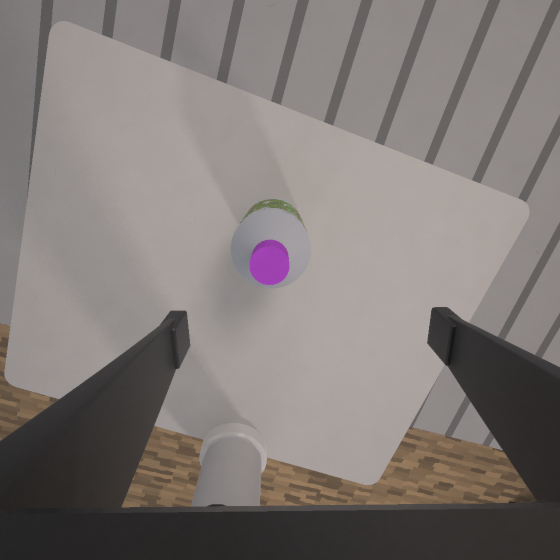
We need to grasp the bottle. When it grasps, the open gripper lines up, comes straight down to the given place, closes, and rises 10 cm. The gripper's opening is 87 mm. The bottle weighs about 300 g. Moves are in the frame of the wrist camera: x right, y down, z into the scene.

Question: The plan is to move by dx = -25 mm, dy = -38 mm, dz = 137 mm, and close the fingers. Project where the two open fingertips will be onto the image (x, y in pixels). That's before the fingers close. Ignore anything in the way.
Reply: (203, 253) and (319, 252)

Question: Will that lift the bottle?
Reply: Yes.

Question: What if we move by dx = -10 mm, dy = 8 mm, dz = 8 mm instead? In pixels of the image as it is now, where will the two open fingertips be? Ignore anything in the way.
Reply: (169, 347) and (395, 344)

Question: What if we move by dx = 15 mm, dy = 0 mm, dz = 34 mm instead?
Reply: (240, 318) and (429, 316)
